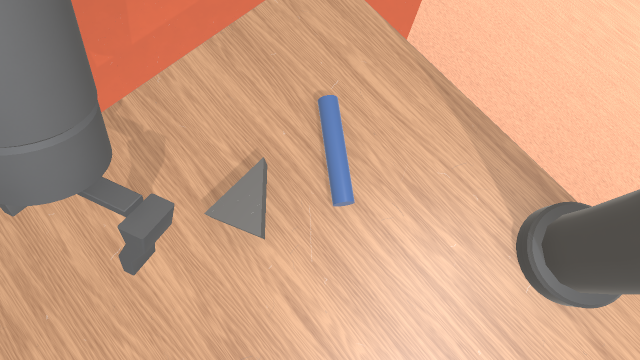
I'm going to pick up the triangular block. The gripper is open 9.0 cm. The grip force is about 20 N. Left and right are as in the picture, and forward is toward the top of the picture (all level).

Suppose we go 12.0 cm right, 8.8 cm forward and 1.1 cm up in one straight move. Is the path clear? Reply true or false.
true
